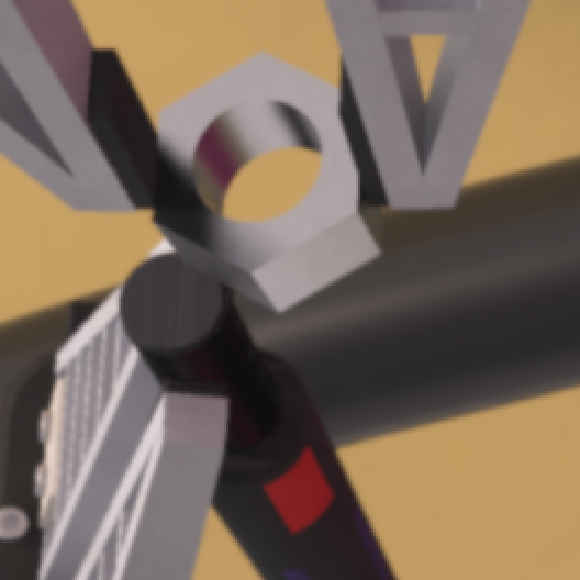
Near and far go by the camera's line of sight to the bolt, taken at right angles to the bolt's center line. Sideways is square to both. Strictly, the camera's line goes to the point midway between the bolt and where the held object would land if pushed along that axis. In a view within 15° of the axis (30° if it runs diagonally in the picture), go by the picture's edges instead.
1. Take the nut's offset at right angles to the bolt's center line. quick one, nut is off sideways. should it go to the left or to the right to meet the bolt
to the left

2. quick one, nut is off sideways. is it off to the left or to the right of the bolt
to the right

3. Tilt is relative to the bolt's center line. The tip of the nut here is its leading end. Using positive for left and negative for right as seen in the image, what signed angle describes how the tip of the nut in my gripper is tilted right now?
-4.6°

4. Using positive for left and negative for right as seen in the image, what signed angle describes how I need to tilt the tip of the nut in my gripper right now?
4.6°

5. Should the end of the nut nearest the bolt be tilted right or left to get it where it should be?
left
